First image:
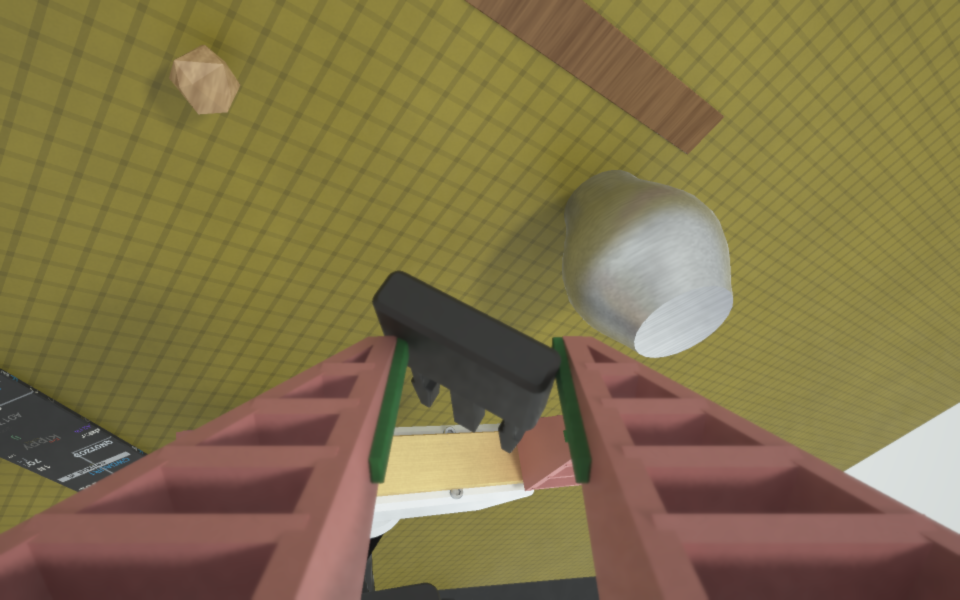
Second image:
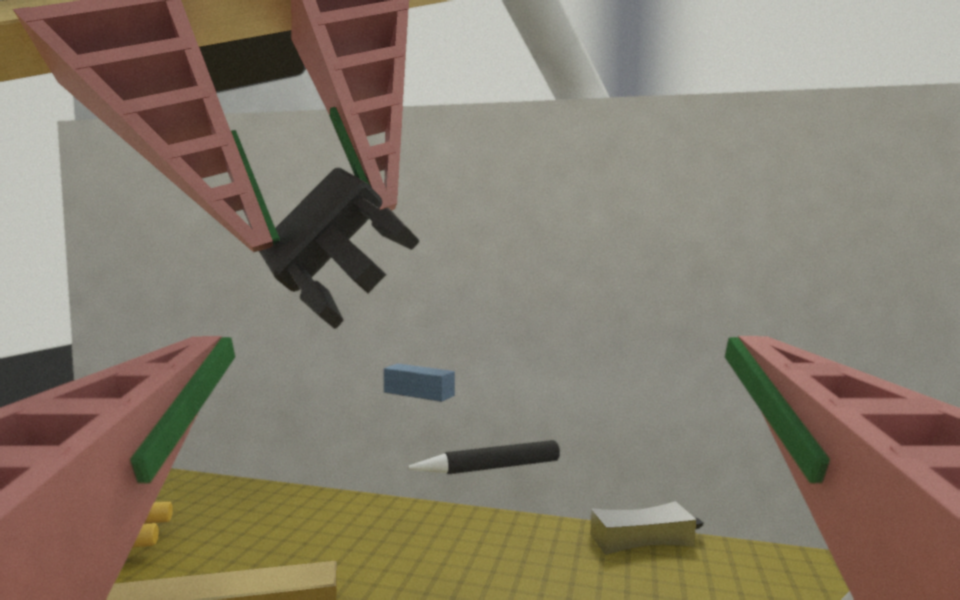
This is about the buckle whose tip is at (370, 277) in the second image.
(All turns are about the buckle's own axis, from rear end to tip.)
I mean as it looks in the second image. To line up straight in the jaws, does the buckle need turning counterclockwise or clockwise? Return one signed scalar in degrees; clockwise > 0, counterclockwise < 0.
30
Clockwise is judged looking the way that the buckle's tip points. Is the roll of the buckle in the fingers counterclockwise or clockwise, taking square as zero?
clockwise
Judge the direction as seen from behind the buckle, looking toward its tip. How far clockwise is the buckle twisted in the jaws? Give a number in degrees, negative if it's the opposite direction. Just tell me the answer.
30
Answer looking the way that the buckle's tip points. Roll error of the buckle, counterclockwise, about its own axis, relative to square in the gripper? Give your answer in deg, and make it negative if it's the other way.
-30
